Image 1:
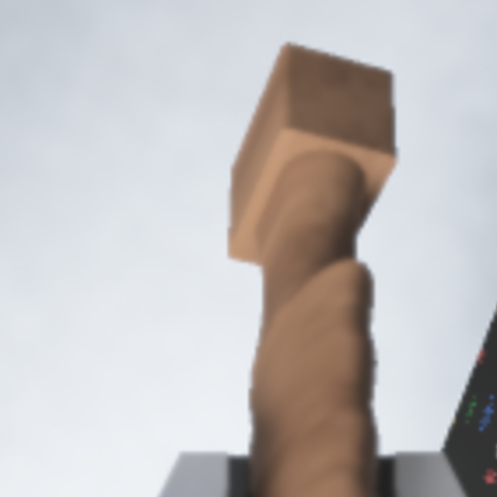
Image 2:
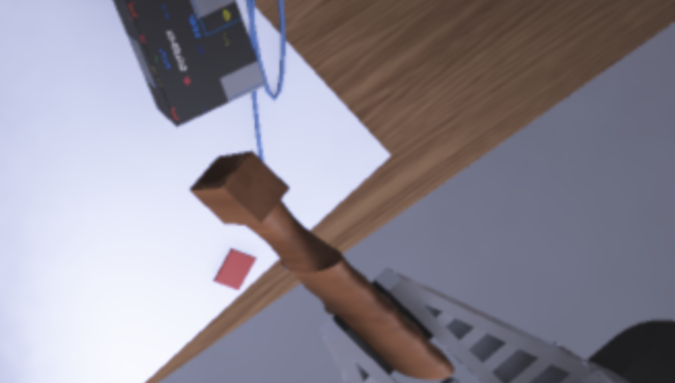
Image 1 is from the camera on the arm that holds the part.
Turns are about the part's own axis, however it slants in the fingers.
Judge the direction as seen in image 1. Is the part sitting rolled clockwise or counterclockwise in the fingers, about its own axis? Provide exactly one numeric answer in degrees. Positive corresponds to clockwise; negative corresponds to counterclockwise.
+19

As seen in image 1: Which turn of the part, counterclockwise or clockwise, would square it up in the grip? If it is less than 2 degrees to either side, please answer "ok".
counterclockwise

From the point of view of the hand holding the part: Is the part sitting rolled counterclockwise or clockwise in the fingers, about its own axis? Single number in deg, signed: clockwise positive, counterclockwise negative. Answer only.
+19

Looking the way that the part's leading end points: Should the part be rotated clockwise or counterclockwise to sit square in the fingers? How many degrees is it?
counterclockwise, 19 degrees

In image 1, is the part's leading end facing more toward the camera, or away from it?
away
